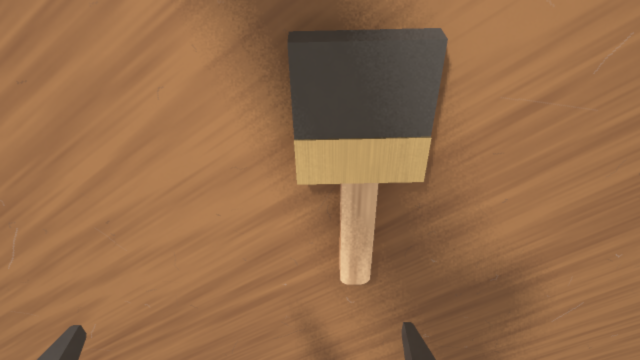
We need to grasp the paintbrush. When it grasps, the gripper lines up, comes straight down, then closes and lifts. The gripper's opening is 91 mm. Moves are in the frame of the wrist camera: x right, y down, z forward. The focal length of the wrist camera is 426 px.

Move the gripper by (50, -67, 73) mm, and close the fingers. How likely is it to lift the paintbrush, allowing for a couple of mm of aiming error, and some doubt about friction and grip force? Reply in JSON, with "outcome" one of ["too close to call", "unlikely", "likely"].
{"outcome": "likely"}

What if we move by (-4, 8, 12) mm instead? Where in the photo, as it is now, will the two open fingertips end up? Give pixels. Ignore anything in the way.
(93, 342) and (382, 340)

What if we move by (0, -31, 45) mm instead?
(147, 209) and (380, 207)

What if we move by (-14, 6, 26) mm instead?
(84, 320) and (347, 318)

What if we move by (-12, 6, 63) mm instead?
(136, 291) and (346, 289)
